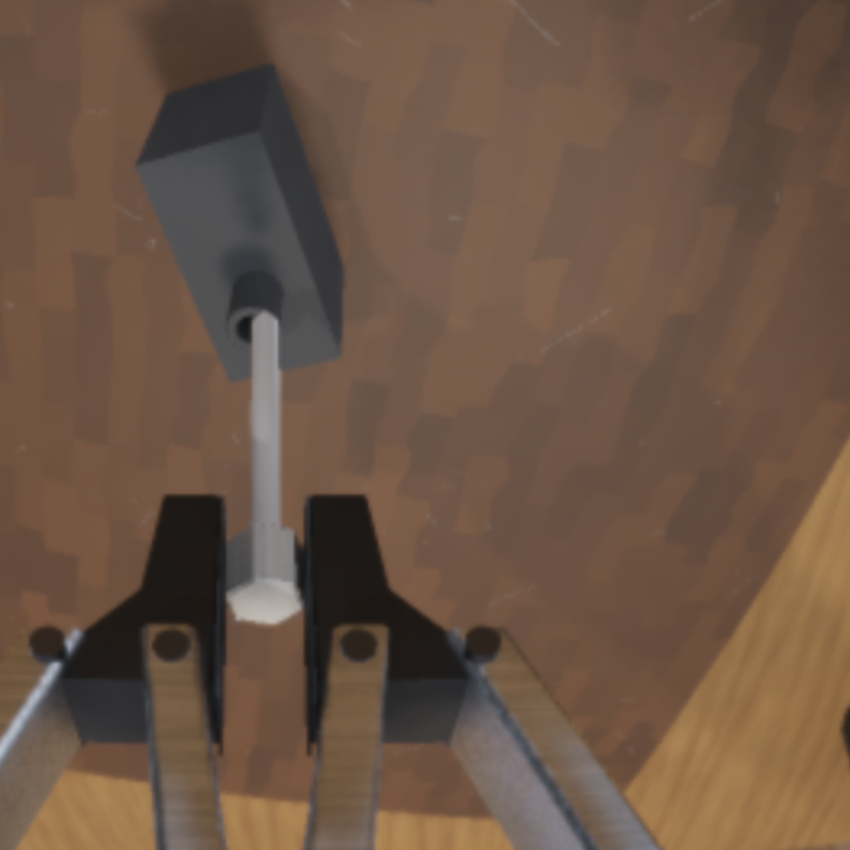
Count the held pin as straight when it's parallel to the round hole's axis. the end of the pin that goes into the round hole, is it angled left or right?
left
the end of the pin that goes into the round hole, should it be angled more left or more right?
right
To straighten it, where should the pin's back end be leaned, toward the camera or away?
It should be leaned toward the camera.
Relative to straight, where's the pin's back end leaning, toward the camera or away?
It's leaning away from the camera.
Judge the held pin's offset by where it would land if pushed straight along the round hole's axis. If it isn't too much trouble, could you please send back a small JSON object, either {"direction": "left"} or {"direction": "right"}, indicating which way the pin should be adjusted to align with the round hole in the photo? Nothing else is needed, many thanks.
{"direction": "left"}
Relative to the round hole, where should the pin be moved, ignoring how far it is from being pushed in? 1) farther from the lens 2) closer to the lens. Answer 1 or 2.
1
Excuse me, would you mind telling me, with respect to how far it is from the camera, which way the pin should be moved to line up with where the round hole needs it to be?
Farther from the camera
